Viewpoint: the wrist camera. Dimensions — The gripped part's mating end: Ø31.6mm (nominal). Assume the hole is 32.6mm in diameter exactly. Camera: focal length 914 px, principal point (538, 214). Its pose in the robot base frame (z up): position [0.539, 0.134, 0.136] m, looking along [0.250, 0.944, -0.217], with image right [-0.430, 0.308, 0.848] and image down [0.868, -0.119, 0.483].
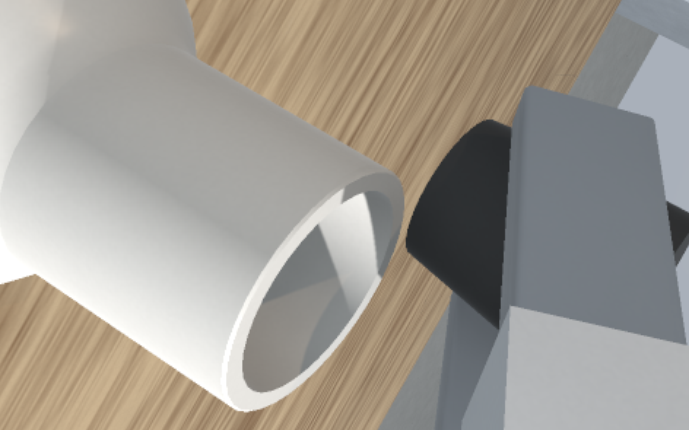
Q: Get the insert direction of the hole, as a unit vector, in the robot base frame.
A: [0.00, 0.00, -1.00]
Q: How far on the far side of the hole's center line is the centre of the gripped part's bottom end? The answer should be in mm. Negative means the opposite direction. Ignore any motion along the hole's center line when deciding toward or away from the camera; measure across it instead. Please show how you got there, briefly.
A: Leading end at (453, 188), hole at (323, 292)
Gap along the axis ≈ 0.7 mm
Pushed straight in, it lands at (450, 186)
Its miss has a component of 52.0 px further from the camera
Scale that way ≈ 2.19 px/mm
Offset = 52.0 / 2.19 = 23.7 mm
Answer: 23.7
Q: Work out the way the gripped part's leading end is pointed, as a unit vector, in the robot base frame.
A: [-0.04, -0.01, -1.00]
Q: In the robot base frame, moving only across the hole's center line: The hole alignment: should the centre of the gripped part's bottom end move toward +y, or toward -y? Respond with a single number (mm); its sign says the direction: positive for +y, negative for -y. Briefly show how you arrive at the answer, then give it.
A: Move toward the bottom of the picture ≈ 23.9 mm, along [0.94, -0.35, 0.00]
Move further from the camera ≈ -23.8 mm, along [0.35, 0.94, 0.00]
y: 23.9 × -0.35 + -23.8 × 0.94 = -30.7 mm
Answer: -30.7
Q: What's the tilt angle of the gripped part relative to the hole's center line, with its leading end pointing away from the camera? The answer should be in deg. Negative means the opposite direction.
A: -1
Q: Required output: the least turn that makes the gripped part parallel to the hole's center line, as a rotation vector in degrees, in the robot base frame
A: [0, -2, 0]
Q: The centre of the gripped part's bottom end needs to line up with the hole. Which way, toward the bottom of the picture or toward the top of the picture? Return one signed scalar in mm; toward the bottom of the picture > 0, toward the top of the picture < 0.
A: 23.9
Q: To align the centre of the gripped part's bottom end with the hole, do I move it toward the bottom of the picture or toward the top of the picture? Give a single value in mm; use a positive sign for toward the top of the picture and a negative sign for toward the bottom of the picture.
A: -23.9
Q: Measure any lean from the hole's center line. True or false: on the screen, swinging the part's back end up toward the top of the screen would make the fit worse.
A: False
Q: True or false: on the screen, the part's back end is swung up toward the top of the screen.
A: False
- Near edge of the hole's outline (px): (275, 277)
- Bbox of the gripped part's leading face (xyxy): [406, 119, 498, 255]
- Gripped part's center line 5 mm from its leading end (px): (478, 203)
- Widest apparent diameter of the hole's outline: 236 px
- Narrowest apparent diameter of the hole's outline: 86 px
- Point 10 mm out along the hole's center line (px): (381, 328)
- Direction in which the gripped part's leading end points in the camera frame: [-0.83, -0.51, 0.20]
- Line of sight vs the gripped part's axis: 73°
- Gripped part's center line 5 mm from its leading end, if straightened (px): (478, 202)
